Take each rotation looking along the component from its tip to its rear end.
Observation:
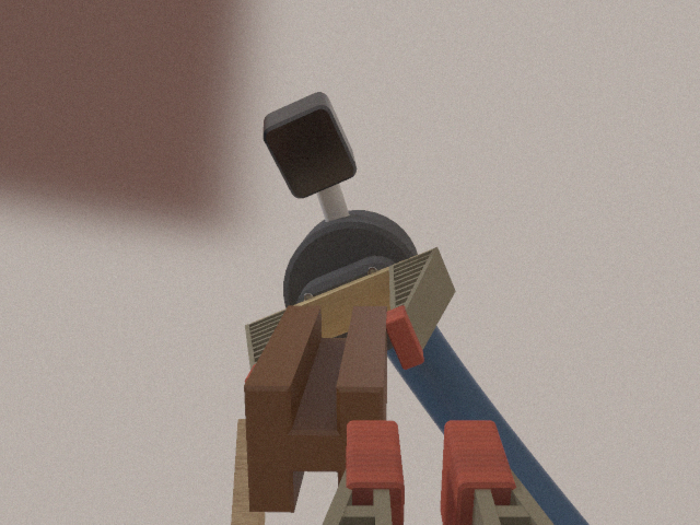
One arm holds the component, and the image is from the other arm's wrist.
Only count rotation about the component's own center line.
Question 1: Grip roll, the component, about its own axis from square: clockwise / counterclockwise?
clockwise
